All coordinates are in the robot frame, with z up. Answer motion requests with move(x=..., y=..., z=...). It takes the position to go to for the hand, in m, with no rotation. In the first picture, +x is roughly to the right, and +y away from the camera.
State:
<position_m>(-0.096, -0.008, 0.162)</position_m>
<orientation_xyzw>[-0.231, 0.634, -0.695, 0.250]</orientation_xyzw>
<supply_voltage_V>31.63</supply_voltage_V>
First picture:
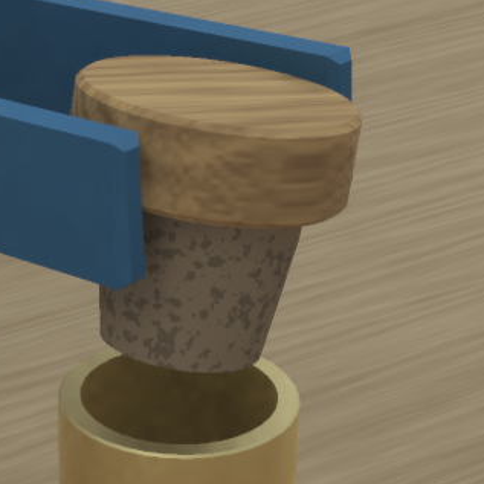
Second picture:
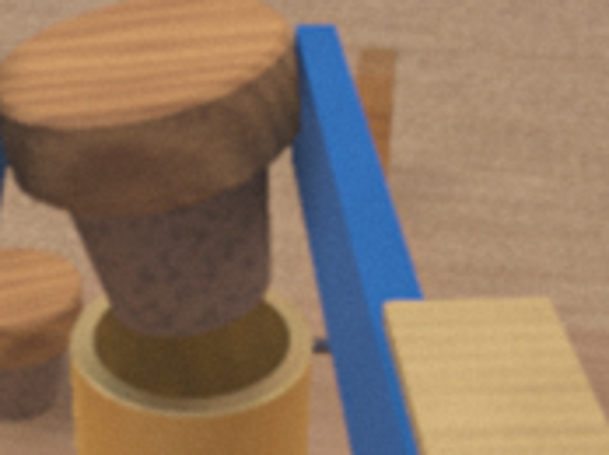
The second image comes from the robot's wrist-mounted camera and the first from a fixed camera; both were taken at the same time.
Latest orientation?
[-0.231, 0.634, -0.695, 0.250]

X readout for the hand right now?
-0.096 m

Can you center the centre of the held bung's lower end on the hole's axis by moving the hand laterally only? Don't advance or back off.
move(x=-0.096, y=-0.008, z=0.162)
